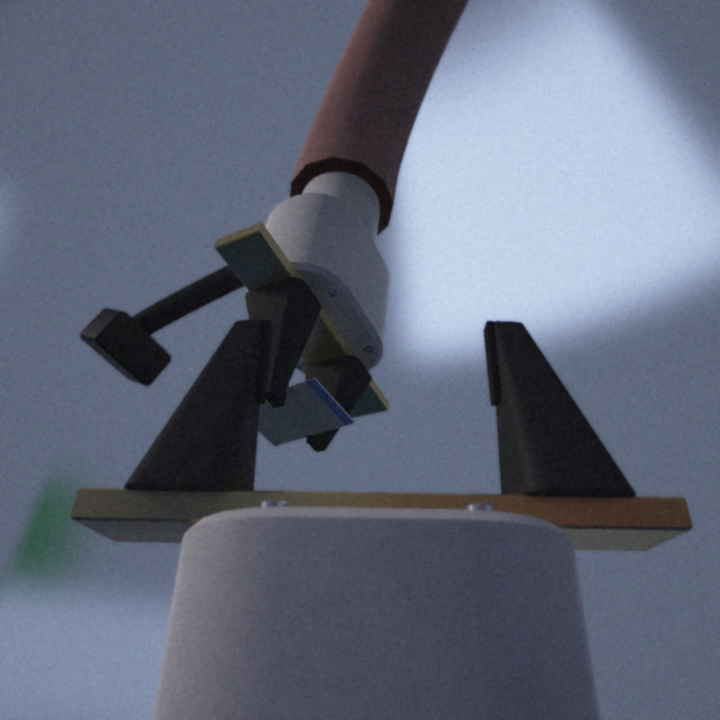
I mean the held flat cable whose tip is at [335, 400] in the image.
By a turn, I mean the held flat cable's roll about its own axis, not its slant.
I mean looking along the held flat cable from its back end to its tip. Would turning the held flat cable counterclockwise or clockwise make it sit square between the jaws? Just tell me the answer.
clockwise

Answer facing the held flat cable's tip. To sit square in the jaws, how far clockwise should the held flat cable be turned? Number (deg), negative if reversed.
-7

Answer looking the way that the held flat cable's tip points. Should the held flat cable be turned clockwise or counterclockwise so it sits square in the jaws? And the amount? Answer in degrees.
7 degrees clockwise

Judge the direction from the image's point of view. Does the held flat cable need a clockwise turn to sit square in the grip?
no
